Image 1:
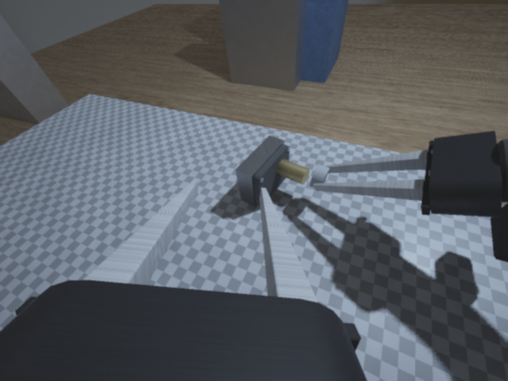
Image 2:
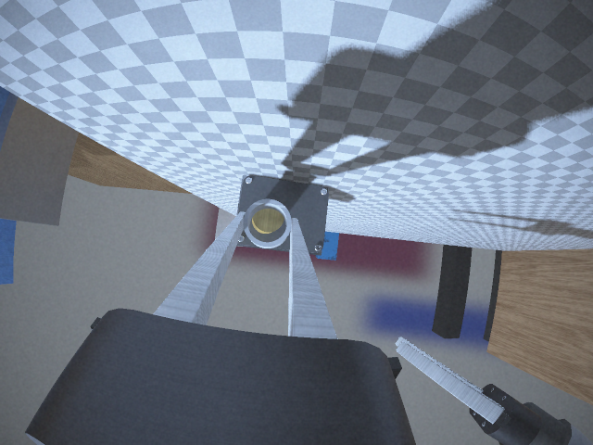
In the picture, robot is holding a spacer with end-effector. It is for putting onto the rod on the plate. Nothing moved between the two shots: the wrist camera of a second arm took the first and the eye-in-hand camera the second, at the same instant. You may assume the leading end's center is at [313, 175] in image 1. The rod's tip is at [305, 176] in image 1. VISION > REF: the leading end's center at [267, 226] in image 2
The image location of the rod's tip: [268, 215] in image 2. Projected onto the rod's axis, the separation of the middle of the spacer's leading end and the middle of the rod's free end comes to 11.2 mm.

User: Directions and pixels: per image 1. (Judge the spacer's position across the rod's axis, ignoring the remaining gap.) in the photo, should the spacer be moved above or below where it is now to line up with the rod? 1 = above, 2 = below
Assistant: 2
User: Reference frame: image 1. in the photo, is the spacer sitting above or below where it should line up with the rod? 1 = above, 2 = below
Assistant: 1
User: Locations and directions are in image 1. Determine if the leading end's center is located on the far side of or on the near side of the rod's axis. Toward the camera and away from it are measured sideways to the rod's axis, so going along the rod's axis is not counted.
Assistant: near side
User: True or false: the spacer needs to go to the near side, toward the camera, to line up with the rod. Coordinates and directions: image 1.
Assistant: False
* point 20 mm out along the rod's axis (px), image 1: [319, 181]
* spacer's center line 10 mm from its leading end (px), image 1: [320, 177]
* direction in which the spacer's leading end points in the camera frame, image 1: [-0.88, -0.38, 0.30]
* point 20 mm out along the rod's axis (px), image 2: [270, 213]
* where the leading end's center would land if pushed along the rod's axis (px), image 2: [266, 227]
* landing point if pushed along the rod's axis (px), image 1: [306, 172]
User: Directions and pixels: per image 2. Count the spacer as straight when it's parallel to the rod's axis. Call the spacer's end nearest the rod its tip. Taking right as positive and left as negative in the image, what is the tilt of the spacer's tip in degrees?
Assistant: 5°
